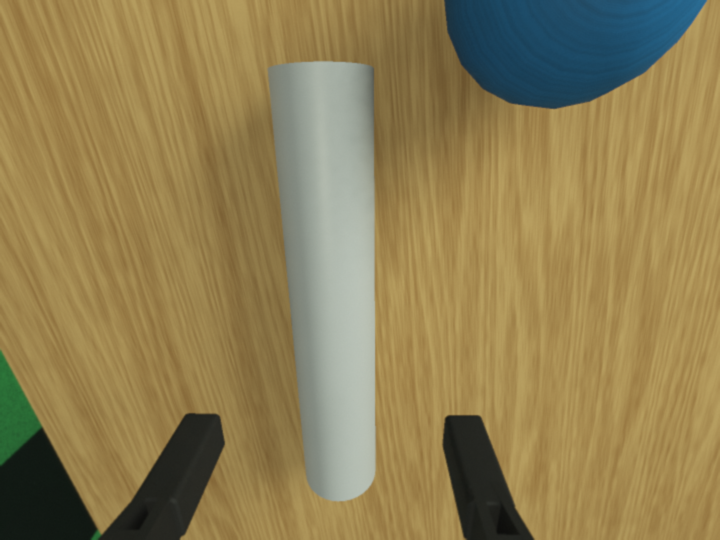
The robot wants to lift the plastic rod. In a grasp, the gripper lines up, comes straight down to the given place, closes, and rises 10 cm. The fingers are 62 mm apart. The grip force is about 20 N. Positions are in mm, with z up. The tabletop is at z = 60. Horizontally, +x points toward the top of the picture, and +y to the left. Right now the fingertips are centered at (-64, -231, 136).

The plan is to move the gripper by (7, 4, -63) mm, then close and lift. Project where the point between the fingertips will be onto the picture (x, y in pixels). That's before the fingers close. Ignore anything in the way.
(335, 305)

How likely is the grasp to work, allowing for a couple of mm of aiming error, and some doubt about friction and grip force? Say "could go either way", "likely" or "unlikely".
likely
